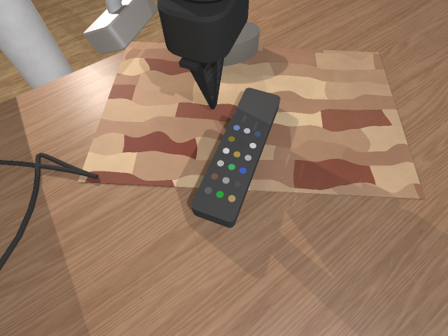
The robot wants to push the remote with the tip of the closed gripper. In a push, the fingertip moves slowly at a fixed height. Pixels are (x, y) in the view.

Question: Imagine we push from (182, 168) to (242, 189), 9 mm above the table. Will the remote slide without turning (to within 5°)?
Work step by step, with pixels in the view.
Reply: In the view, it goes mostly right.
The center of mass is at (240, 149).
The push's line passes below the center of mass.
Pushing right, below the center of mass, turns it counterclockwise.
Answer: No.
